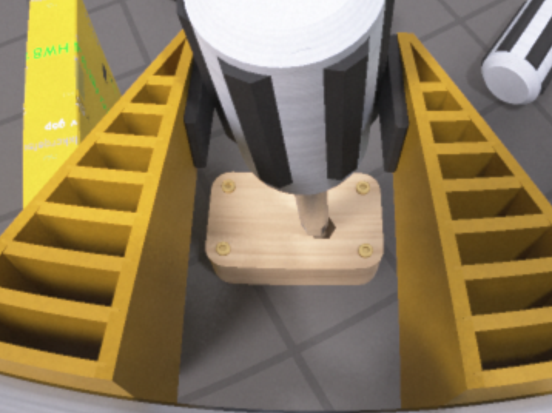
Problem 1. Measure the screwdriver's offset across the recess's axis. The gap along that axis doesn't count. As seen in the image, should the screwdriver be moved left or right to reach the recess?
Right
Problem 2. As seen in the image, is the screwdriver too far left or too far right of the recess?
Too far left
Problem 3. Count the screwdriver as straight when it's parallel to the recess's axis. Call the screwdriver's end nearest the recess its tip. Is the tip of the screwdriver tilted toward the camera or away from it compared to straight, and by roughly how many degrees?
Away from the camera, 7.4°
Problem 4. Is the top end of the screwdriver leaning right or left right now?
Left
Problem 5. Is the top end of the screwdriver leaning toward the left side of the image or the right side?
Left side
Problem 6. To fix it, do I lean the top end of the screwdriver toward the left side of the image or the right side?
Right side
